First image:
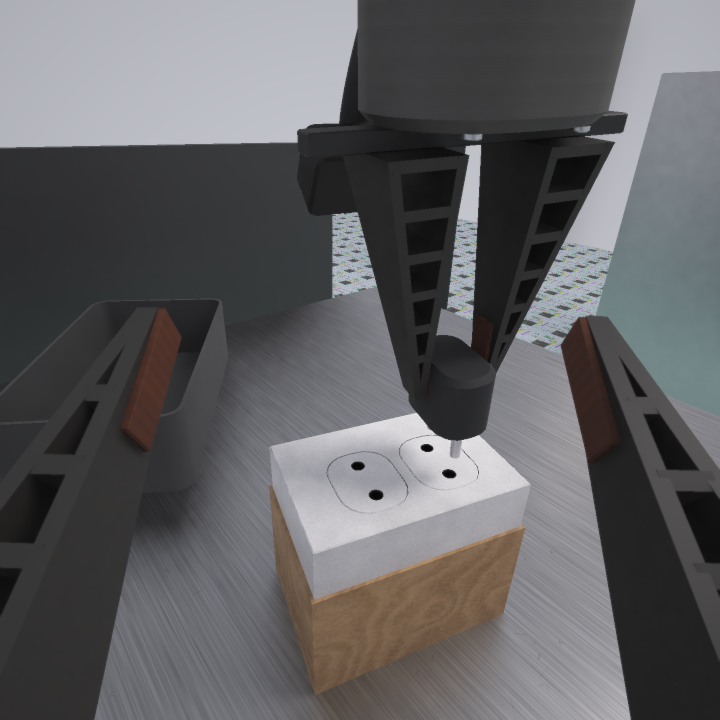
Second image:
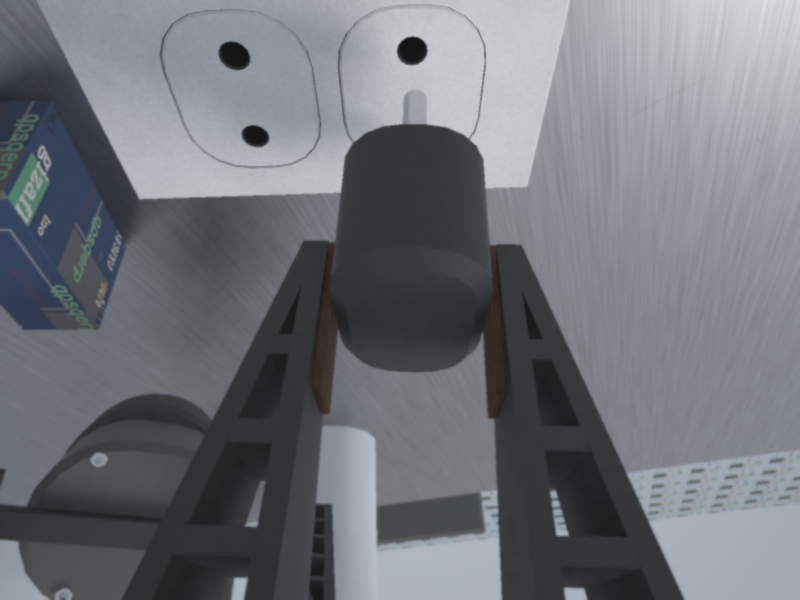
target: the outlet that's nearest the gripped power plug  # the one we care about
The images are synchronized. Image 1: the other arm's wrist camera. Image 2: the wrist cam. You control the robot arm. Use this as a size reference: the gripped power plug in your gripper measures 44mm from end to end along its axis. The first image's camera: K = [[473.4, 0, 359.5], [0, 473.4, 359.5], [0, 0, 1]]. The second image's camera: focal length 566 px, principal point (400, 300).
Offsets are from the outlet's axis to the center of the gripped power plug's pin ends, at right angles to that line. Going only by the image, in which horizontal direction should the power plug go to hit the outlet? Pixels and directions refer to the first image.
Leftward
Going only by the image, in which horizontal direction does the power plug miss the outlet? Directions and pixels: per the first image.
Rightward
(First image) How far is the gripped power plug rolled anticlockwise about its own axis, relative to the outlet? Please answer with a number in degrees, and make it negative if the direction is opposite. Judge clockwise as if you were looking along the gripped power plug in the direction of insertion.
0
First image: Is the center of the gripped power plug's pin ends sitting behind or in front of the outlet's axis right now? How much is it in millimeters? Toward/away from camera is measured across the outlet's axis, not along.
1 mm in front
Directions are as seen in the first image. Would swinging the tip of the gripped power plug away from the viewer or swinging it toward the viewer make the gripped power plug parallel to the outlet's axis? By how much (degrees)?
6° toward
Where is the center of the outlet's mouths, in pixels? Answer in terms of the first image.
(437, 460)
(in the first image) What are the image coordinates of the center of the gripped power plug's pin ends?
(442, 441)
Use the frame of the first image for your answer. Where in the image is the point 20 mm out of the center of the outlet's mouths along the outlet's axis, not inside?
(442, 423)
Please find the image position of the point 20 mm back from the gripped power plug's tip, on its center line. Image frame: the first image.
(446, 404)
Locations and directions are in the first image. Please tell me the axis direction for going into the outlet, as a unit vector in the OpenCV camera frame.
[-0.02, 0.89, 0.46]
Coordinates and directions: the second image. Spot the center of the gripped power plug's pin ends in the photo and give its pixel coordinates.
(414, 137)
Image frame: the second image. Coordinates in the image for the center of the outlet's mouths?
(411, 94)
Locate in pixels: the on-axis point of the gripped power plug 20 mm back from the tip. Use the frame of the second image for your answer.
(412, 214)
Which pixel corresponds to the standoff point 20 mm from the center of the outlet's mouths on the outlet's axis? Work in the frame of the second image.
(416, 157)
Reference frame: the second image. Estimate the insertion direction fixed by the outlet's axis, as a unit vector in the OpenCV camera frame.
[-0.04, -0.81, 0.59]
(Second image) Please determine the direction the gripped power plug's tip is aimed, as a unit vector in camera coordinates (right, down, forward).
[0.03, -0.85, 0.53]
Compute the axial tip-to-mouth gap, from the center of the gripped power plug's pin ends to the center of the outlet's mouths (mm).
12
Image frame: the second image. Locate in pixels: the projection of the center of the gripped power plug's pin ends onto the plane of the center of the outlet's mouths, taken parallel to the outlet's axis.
(411, 101)
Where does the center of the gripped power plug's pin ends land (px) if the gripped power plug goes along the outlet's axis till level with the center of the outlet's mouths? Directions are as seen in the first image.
(439, 462)
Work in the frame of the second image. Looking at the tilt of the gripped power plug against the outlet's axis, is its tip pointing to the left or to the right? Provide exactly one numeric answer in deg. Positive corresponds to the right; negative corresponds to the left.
4
